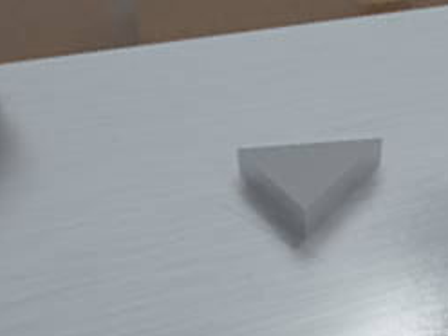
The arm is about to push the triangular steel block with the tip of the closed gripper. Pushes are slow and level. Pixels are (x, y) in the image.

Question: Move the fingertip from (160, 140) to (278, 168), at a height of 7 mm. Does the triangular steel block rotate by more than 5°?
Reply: No.
